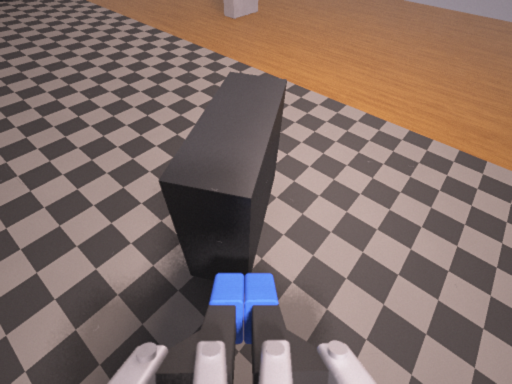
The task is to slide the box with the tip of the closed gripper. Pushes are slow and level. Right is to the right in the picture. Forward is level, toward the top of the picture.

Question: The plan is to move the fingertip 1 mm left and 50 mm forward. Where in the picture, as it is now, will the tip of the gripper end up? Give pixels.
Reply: (244, 196)

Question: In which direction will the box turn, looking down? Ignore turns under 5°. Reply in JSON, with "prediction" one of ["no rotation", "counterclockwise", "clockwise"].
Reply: {"prediction": "no rotation"}

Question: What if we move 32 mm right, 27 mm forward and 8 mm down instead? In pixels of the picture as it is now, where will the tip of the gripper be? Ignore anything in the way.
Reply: (310, 245)

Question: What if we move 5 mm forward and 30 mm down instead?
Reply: (244, 306)

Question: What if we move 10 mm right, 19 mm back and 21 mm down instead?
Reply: (266, 357)

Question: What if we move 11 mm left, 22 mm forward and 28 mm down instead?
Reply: (223, 270)
